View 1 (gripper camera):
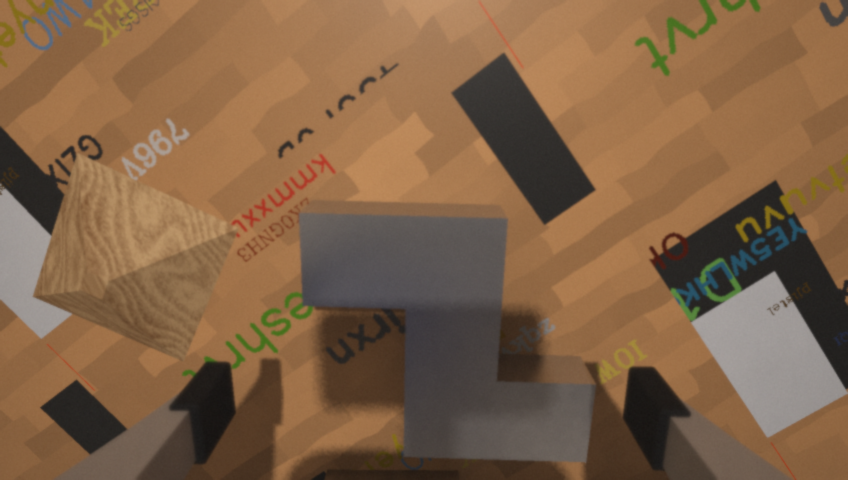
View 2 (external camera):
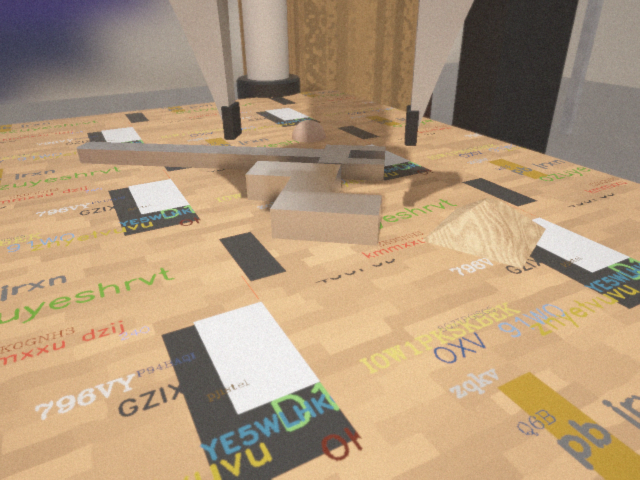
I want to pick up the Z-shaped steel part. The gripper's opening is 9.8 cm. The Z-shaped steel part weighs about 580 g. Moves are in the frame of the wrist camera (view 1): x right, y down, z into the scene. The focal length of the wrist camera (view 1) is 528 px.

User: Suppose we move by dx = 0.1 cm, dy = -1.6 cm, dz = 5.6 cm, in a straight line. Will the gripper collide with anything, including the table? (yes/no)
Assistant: yes
